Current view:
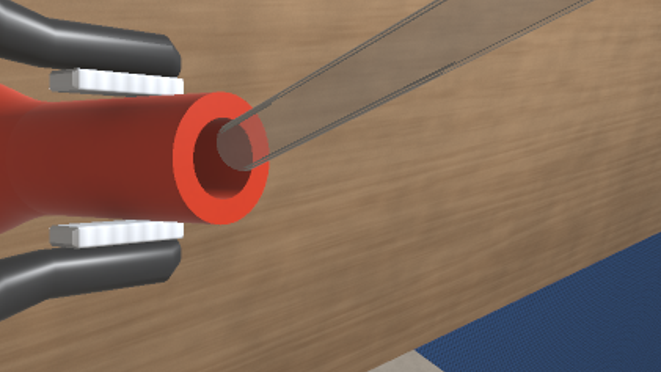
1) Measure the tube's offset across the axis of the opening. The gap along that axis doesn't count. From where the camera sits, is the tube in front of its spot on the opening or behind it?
in front

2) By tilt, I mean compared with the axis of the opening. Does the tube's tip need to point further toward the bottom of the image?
No

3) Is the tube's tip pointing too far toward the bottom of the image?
Yes

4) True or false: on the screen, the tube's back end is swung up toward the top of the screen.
True

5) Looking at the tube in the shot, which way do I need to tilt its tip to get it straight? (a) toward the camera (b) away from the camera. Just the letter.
a

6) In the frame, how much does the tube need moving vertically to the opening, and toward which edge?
1.3 mm, toward the bottom edge

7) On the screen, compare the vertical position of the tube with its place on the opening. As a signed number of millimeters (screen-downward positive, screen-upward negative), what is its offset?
-1.3 mm

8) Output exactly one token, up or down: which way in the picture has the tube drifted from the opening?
up
